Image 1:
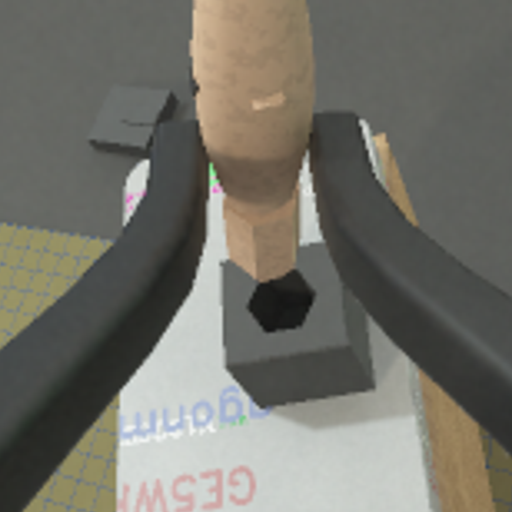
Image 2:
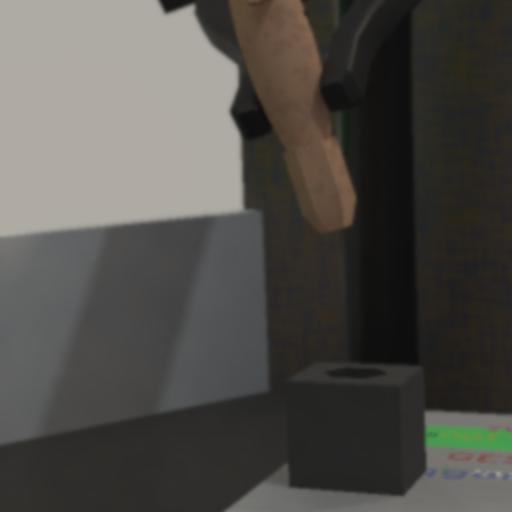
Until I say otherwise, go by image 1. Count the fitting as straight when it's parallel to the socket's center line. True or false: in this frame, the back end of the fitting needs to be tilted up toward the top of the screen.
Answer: False

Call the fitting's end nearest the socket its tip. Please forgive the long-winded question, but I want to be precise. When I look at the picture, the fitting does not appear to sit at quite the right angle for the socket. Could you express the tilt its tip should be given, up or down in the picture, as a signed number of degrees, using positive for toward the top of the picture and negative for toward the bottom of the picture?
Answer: +4°

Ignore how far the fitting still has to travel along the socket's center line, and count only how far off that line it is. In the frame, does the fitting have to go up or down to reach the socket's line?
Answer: It has to go up in the frame.

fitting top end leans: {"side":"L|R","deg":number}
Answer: {"side":"R","deg":15}

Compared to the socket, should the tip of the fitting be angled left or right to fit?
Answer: Right.

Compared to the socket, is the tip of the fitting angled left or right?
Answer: Left.

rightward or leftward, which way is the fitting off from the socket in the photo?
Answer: rightward

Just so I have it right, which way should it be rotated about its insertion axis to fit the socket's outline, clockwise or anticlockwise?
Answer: Clockwise

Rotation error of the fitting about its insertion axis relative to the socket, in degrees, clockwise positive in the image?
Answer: -15

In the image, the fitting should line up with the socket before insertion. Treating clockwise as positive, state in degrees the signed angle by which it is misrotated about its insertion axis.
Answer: -15°
